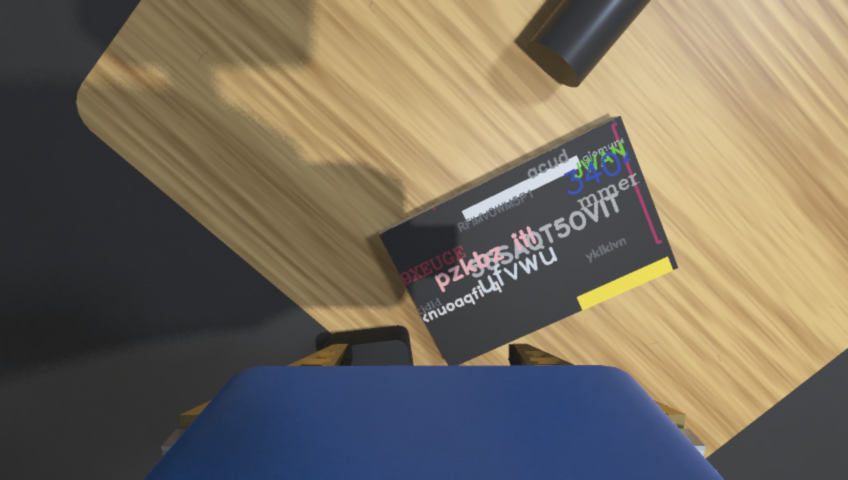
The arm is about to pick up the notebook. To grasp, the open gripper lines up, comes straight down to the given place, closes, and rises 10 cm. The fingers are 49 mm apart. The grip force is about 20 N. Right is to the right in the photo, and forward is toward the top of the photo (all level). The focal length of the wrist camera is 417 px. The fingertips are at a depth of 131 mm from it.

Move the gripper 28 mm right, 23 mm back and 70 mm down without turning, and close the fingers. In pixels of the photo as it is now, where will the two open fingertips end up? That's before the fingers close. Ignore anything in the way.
[435, 326] and [536, 326]

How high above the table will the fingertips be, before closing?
27 mm

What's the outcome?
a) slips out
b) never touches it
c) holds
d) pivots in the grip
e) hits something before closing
b

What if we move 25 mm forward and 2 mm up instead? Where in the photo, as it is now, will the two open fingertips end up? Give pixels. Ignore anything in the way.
[348, 279] and [513, 278]

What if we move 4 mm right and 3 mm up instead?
[365, 357] and [524, 356]

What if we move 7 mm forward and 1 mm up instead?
[350, 332] and [509, 331]

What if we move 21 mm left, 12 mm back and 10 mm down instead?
[298, 369] and [439, 368]
